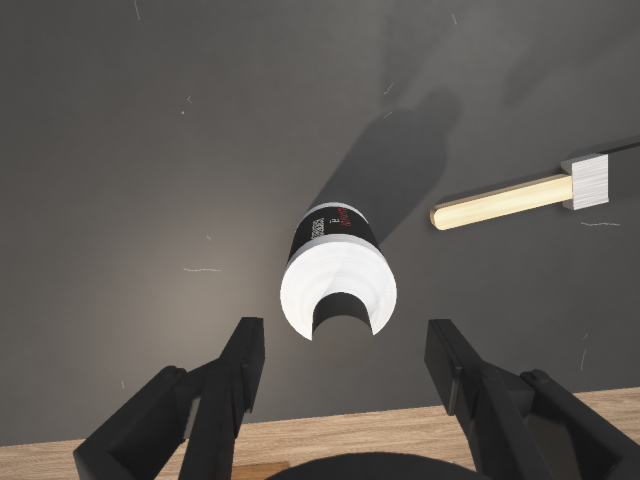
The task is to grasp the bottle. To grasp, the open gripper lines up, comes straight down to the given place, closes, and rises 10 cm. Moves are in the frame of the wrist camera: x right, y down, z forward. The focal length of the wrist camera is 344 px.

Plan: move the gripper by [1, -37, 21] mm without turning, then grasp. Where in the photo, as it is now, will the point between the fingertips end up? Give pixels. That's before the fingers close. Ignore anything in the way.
[344, 249]

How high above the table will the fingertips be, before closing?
124 mm

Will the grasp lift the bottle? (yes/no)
no
